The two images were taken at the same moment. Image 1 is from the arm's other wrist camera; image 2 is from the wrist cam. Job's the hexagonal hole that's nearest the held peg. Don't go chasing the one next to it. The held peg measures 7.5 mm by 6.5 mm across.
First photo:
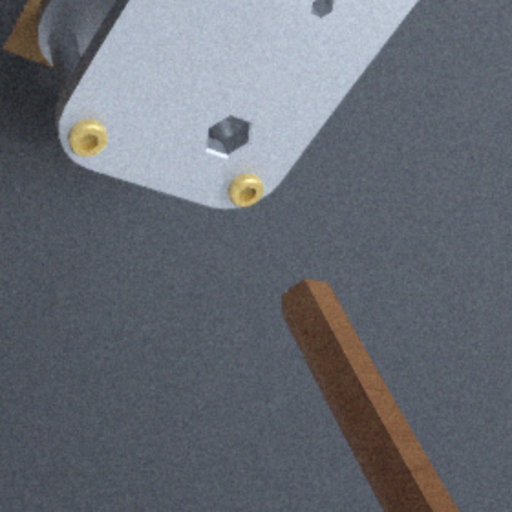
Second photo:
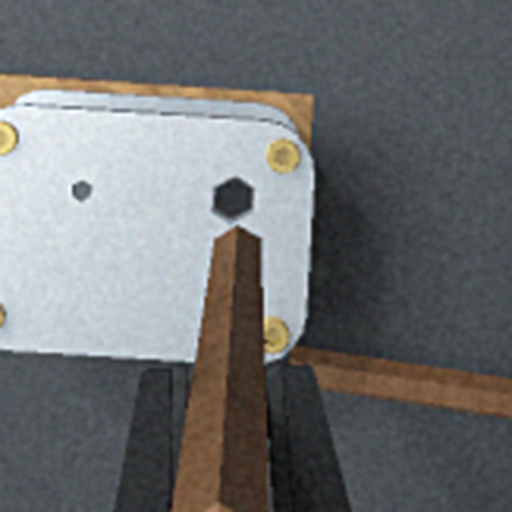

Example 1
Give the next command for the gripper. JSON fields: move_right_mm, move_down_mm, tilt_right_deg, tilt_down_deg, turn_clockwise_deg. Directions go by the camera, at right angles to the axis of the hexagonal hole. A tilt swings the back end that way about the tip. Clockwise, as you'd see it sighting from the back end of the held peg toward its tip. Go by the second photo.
{"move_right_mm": 0.0, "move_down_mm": 0.0, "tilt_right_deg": 2, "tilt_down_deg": 0, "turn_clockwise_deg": 5}
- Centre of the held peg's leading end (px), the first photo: (304, 297)
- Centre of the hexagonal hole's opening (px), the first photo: (229, 137)
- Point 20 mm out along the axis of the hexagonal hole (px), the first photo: (267, 220)
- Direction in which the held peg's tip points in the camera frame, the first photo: [-0.47, -0.63, 0.62]
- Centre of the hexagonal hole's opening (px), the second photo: (233, 200)
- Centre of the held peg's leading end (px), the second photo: (238, 251)
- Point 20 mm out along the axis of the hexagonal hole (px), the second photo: (236, 226)
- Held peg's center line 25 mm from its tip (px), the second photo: (235, 304)
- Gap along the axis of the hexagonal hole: 35.8 mm
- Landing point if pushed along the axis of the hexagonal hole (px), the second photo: (233, 200)
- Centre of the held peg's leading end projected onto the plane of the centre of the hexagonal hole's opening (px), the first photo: (229, 137)
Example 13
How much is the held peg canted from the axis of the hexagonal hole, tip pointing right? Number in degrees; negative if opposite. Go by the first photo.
-1
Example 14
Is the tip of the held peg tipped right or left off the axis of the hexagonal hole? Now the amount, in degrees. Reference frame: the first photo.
1° left
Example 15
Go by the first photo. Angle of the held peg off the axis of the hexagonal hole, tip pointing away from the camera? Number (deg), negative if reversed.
1
